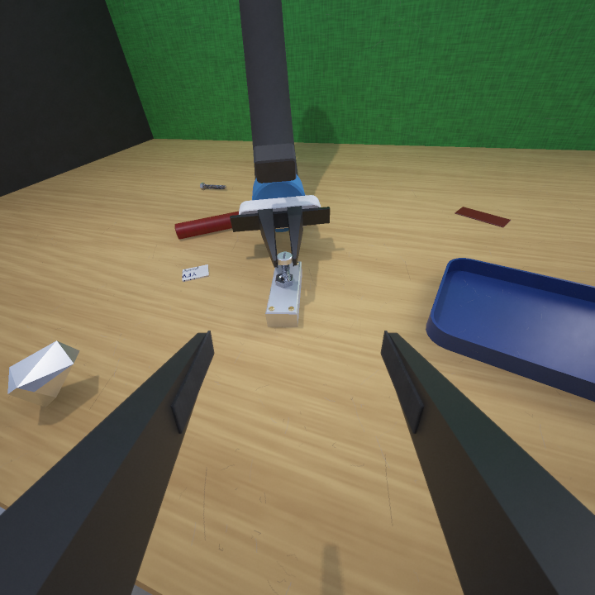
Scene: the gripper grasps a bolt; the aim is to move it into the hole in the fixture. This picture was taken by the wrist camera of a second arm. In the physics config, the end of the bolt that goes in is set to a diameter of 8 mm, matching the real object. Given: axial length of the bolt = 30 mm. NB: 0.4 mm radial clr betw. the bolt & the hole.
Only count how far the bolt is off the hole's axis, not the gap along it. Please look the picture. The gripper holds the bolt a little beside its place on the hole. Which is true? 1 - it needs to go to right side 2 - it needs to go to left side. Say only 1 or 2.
2

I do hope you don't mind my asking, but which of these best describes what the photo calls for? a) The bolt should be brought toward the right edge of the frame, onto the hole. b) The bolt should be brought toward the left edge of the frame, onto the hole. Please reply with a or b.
b

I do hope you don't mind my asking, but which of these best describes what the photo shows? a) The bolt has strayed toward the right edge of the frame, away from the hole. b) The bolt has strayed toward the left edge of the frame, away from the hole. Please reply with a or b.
a

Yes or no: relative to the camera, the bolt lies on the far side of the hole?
No

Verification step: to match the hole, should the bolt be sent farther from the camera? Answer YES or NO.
YES

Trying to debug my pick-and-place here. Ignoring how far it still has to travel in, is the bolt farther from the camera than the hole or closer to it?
Closer
